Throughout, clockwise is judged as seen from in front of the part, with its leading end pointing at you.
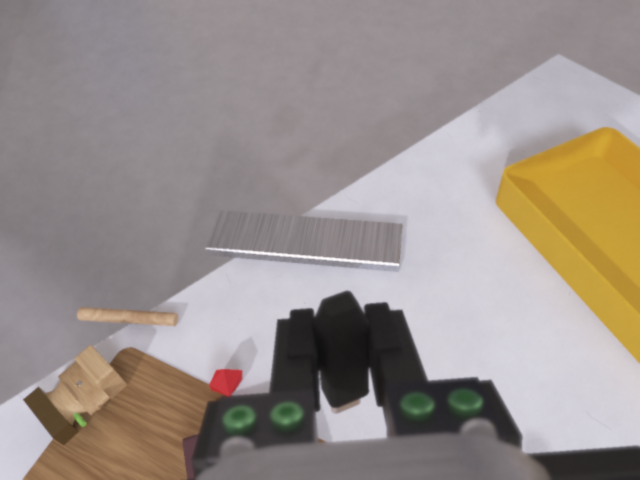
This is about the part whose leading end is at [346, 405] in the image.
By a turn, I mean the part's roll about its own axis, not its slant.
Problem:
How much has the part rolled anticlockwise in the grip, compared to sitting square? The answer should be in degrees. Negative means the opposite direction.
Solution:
-20.2

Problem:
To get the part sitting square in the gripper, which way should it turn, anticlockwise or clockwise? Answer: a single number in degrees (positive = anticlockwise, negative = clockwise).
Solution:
20.2
